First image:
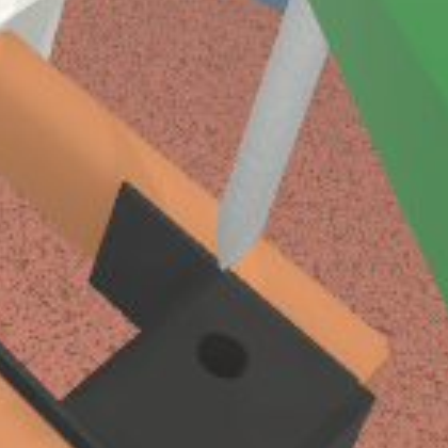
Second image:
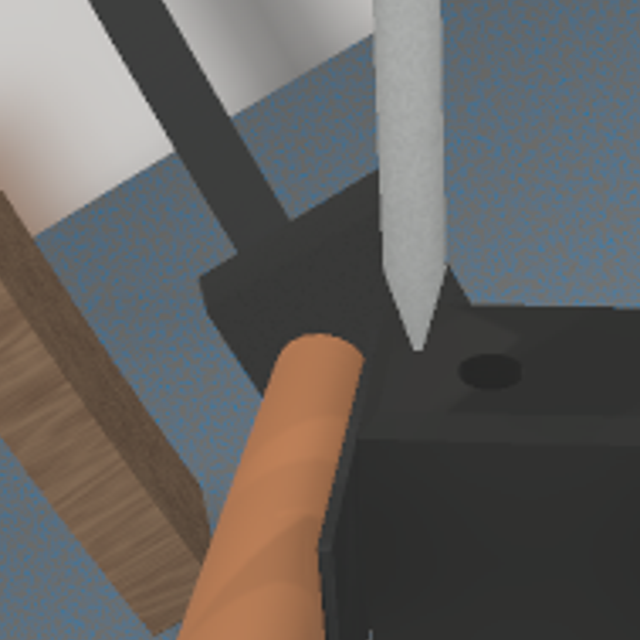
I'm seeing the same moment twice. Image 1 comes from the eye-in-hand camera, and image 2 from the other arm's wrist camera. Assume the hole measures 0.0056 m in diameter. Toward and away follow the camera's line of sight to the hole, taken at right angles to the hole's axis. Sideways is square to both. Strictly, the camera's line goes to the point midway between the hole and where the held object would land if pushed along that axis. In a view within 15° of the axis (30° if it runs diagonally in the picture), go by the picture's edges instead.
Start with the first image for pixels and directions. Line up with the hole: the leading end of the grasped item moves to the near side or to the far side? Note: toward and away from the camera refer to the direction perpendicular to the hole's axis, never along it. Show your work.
The first image: tip at (223, 267), hole at (222, 355)
The second image: tip at (418, 348), hole at (491, 371)
Let g be the gap along the axis, d the offset away from the first image's camera, and s the offset to the right in the first image
s ≈ -2.9 mm
In the first image it looks 8.6 mm out along the axis: 0.6 g + 0.8 d + 0.01 s = 8.6
In the second image it looks 1.7 mm out along the axis: 0.85 g - 0.17 d + 0.5 s = 1.7
Solving: g = 5.1 mm, d = 7.0 mm
So: Near side

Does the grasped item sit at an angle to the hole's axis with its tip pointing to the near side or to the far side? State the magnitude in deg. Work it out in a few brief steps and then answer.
If it were straight, the grasped item would be seen about 40° from end-on
It's seen about 40° from end-on
Its back end leans 40 - 40 = 0°
So: 0°
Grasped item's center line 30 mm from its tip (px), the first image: (289, 79)
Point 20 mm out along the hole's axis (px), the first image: (264, 240)
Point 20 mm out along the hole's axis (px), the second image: (492, 145)
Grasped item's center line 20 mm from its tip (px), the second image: (409, 104)
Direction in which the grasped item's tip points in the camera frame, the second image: [-0.01, 0.93, 0.37]
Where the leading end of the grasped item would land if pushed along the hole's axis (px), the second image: (419, 404)
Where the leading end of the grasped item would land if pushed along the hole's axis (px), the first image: (213, 295)
